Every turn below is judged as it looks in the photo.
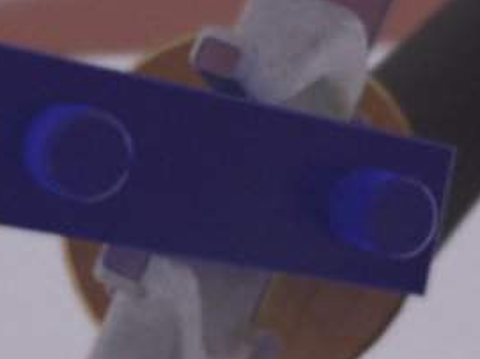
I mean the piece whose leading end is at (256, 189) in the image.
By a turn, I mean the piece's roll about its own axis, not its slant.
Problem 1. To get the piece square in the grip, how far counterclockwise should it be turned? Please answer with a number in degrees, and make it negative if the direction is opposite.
-12.6

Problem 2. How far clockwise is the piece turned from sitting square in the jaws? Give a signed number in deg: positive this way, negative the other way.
-12.6
